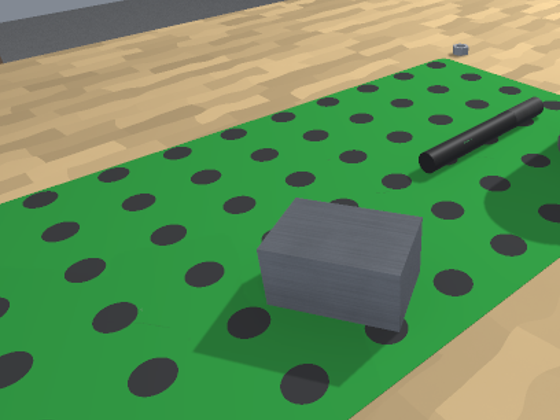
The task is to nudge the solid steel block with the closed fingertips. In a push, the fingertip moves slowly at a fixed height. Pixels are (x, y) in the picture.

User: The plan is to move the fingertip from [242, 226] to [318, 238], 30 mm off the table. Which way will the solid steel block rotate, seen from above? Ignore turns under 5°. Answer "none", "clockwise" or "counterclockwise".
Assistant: none
